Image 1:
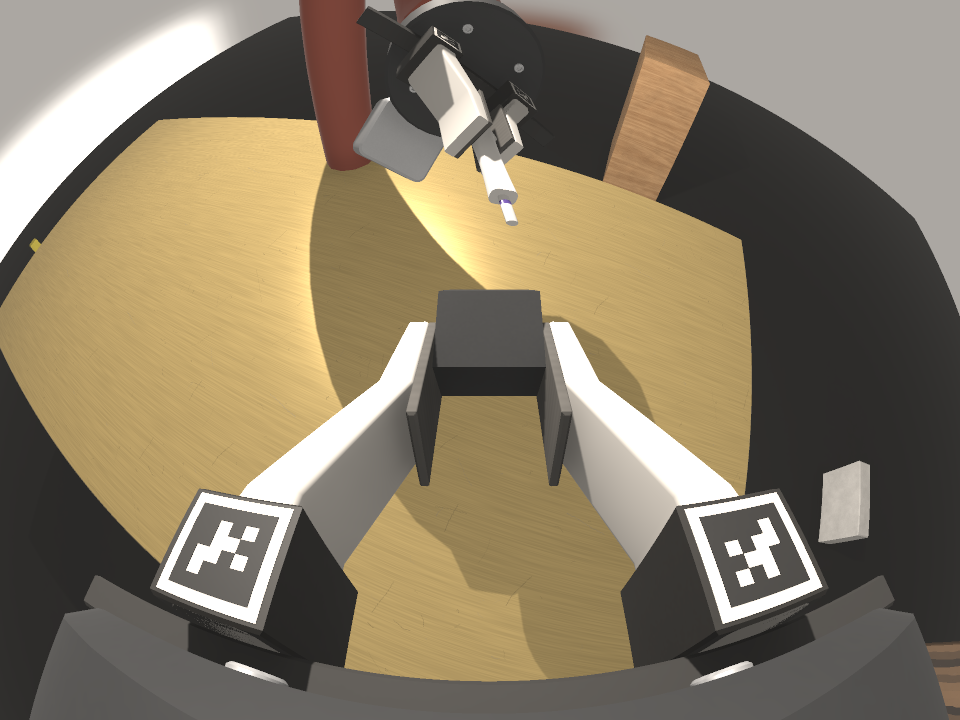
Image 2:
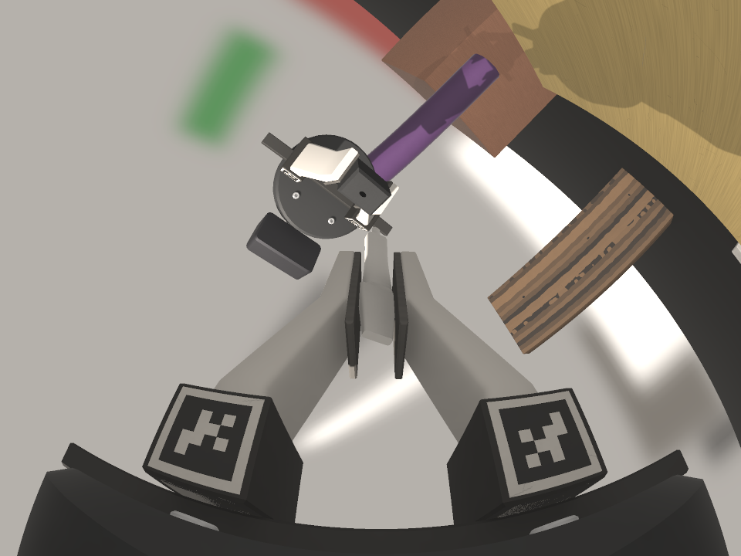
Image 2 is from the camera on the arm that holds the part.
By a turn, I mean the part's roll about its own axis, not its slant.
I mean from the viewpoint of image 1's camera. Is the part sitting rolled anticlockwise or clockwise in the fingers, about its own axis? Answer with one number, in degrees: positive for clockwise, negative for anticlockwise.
-24

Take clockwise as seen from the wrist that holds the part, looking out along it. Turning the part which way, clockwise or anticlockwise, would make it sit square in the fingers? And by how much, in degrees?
Anticlockwise, 24°

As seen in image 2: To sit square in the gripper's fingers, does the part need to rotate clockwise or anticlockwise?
Anticlockwise
